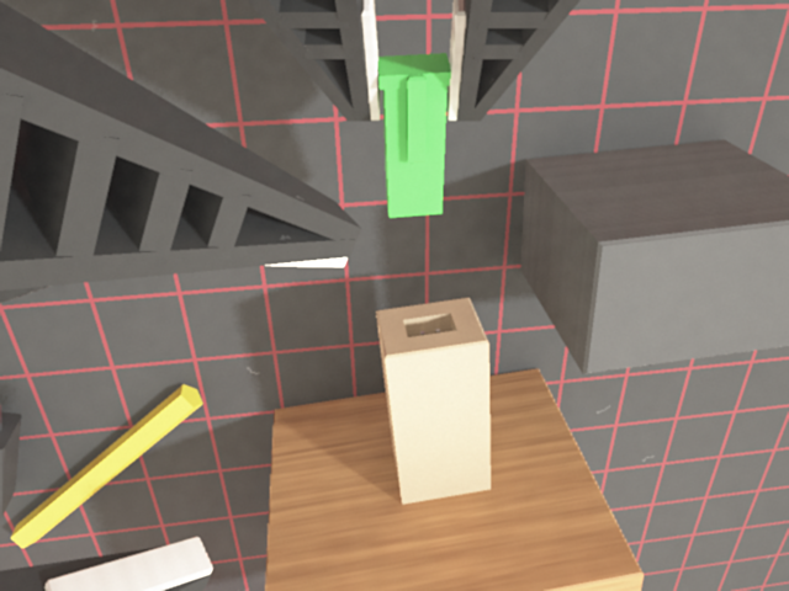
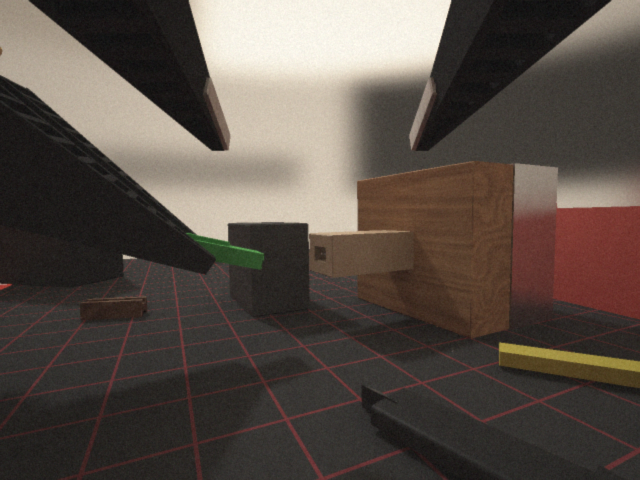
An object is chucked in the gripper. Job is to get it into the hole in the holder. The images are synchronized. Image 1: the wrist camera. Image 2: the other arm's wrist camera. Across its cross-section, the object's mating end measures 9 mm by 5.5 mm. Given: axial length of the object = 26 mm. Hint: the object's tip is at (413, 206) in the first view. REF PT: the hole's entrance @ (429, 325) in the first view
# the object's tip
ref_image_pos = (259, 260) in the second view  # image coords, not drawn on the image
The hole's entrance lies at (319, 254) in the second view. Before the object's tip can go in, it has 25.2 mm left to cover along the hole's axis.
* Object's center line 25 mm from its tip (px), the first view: (413, 71)
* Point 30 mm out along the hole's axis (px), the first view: (419, 180)
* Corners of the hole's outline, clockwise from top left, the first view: (403, 319), (450, 313), (457, 330), (407, 337)
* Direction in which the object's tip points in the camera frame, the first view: [0.00, 0.70, 0.72]
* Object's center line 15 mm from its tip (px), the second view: (217, 252)
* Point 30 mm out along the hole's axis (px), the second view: (245, 259)
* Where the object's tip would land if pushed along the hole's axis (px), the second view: (321, 255)
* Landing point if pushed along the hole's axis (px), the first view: (422, 324)

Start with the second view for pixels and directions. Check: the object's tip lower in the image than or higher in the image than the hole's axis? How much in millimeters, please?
Lower, 0.6 mm

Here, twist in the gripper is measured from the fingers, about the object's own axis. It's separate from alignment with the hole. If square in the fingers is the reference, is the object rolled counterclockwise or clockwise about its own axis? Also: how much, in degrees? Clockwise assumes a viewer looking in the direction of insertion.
Counterclockwise, 7°

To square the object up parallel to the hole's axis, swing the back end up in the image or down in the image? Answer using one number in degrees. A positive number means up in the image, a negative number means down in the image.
-15

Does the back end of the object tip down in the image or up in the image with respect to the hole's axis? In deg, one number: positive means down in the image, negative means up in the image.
-15

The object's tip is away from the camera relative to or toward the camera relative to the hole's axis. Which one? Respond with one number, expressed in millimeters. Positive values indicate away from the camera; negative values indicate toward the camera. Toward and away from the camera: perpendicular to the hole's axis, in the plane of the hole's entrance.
-1.2

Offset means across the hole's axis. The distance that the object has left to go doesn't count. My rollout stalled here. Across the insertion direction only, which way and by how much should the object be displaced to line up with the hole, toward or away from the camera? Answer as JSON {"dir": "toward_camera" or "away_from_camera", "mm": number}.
{"dir": "away_from_camera", "mm": 1.2}

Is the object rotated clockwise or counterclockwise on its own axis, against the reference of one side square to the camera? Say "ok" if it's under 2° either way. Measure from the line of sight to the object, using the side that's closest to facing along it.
Clockwise
